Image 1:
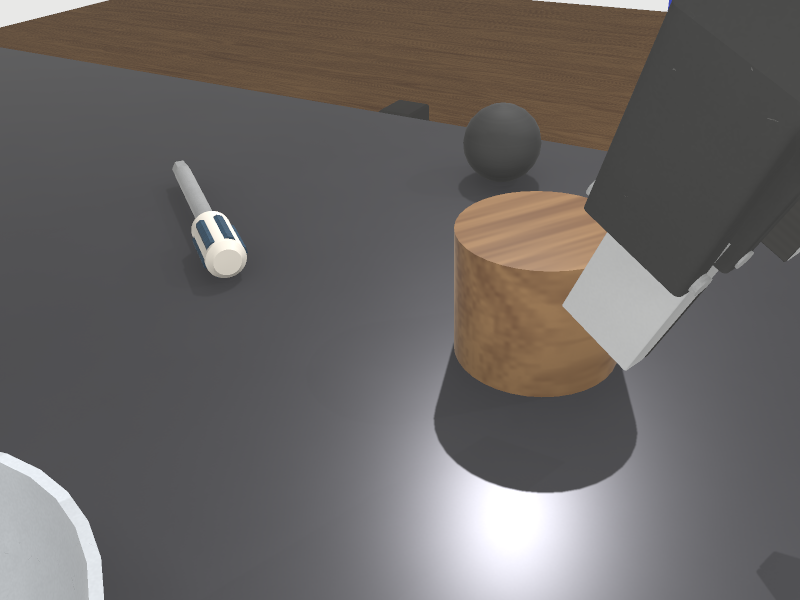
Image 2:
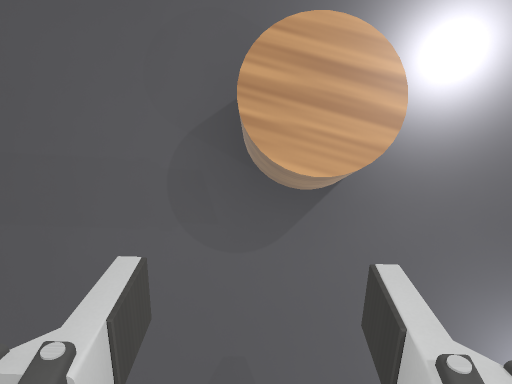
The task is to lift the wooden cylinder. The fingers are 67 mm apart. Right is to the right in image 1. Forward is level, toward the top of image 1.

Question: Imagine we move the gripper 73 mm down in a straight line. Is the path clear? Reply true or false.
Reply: false
